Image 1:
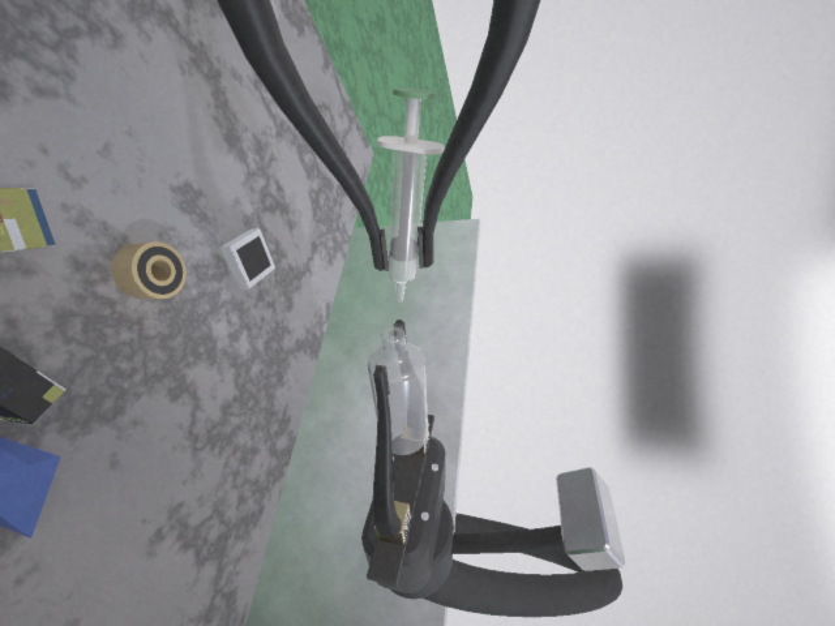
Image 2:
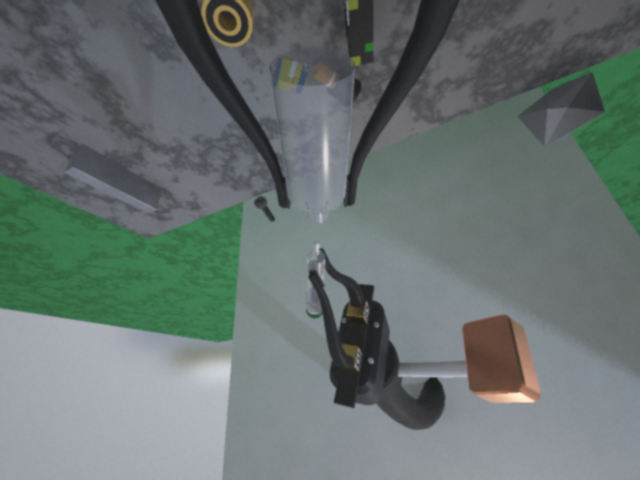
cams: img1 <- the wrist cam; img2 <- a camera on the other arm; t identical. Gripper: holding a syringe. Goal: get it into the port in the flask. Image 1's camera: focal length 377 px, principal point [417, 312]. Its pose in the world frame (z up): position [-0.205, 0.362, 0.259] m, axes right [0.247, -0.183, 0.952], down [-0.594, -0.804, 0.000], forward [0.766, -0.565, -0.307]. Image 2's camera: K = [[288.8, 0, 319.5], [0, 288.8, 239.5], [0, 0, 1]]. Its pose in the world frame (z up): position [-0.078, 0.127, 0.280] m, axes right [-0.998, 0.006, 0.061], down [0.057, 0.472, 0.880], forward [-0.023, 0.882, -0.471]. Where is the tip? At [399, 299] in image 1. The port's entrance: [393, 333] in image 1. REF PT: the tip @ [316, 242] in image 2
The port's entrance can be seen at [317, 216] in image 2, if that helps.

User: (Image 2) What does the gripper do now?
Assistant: Swing the syringe's rear end 3° right and 7° away from the camera, pivoting on its tip. Shift the syringe 1 mm right and 4 mm away from the camera. Then push it straight in.

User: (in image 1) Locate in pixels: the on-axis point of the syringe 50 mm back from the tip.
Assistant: [408, 182]

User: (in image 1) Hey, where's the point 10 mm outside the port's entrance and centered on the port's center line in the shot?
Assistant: [391, 316]

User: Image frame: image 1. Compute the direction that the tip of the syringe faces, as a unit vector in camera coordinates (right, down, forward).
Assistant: [-0.09, 0.81, 0.59]

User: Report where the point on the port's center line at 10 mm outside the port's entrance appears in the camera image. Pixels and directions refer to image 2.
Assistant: [317, 227]

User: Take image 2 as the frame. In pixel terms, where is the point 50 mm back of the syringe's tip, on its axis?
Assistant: [315, 290]

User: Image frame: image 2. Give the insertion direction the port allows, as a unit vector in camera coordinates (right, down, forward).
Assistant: [-0.02, -0.59, -0.80]

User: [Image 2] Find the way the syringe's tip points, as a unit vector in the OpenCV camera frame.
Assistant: [0.03, -0.69, -0.72]

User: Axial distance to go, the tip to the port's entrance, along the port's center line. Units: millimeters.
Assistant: 19 mm

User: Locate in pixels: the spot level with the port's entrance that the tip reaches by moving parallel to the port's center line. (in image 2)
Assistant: [315, 222]

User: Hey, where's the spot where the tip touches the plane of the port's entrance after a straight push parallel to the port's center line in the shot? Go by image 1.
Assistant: [402, 333]
